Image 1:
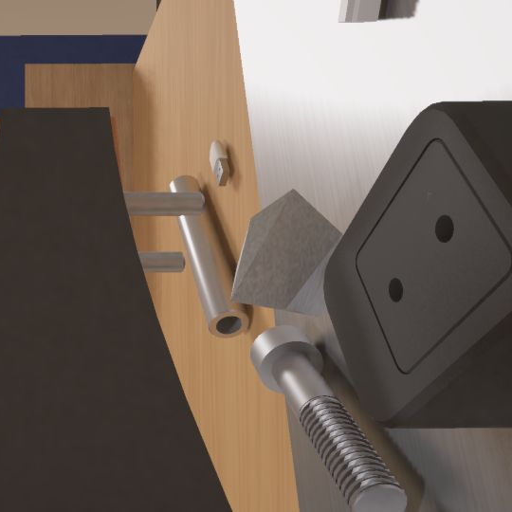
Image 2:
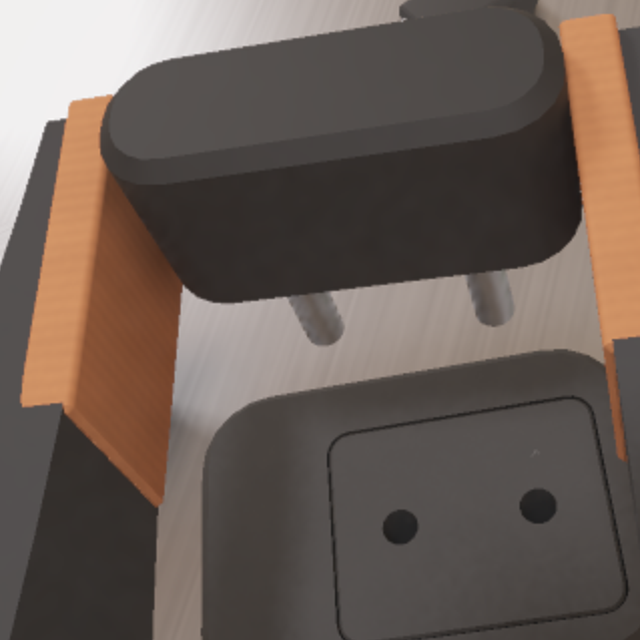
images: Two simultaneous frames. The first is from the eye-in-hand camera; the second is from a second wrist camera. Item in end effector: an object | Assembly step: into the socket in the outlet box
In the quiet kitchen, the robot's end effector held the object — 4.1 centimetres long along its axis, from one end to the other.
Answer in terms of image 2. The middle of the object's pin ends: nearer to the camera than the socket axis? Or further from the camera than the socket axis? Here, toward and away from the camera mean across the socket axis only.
further
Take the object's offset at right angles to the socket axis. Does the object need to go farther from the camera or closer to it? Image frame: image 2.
Closer to the camera, by 6.1 mm.
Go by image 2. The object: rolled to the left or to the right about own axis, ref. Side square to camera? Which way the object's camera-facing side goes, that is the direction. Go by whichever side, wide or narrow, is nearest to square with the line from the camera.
left
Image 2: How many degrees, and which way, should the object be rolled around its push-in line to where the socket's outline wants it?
4° counterclockwise.
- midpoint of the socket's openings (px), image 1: [418, 261]
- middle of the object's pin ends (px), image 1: [192, 235]
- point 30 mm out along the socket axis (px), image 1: [261, 262]
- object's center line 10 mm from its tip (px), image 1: [141, 235]
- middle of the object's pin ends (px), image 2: [409, 321]
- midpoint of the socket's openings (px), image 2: [468, 516]
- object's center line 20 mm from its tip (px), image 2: [371, 220]
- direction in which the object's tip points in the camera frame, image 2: [0.22, 0.56, 0.80]
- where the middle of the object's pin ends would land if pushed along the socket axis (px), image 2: [468, 471]
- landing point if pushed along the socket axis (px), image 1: [407, 233]
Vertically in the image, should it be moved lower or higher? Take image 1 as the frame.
Lower
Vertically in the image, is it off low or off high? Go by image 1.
High
